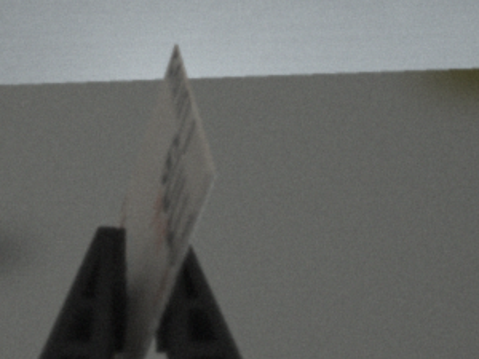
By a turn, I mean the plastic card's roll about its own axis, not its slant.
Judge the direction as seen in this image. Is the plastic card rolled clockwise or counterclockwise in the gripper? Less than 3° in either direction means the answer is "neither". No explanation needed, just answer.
Clockwise
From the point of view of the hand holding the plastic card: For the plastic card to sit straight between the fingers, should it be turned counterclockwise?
Yes
